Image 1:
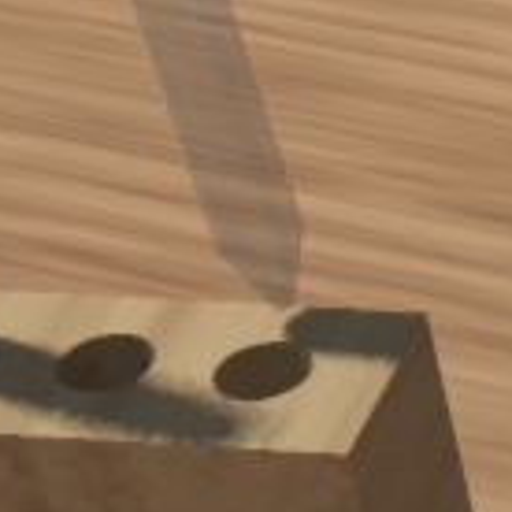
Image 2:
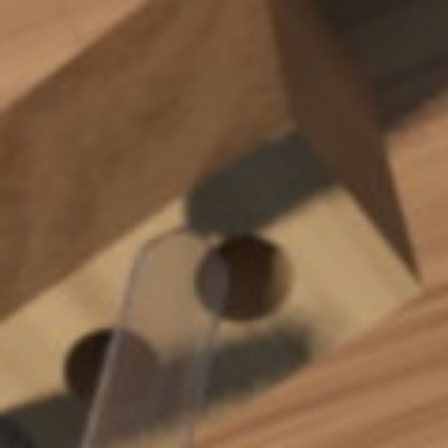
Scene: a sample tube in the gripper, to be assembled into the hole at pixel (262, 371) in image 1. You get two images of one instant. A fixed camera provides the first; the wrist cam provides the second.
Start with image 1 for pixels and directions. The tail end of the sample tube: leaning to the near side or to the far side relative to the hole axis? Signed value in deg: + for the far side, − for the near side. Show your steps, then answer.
Tip at (283, 306)
30 mm back along its center line: (193, 41)
If it were straight, that would be at (217, 57)
The difference has a component of 24.3 px to the far side
At about 4.91 px/mm, that's 24.3 / 4.91 = 4.9 mm
Its tail end leans asin(4.9 / 30) = 9° that way, so its tip points to the near side
So: 9

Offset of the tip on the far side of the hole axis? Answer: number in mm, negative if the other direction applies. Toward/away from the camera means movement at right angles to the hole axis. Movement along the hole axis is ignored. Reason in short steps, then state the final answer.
Image 1: tip at (283, 306), hole at (262, 371)
Image 2: tip at (189, 233), hole at (244, 279)
Let g be the gap along the axis, d the offset away from image 1's camera, and s the offset to the right in image 1
s ≈ 3.7 mm
In image 1 it looks 6.0 mm out along the axis: 0.83 g + 0.55 d = 6.0
In image 2 it looks -4.7 mm across the axis (right is positive): -0.84 d + 0.55 s = -4.7
Solving: g = 1.9 mm, d = 8.0 mm
So: 8.0

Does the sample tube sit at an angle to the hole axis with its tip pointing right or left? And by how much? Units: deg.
4 degrees right
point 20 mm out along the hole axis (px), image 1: (218, 207)
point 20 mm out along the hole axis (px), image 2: (260, 388)
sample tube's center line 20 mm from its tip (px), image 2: (163, 338)
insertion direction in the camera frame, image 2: [-0.02, -0.67, 0.75]
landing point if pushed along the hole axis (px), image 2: (188, 223)
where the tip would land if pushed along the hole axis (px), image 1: (287, 321)

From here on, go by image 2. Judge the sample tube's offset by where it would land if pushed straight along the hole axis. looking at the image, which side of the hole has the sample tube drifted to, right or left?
left

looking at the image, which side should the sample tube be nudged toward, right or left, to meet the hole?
right
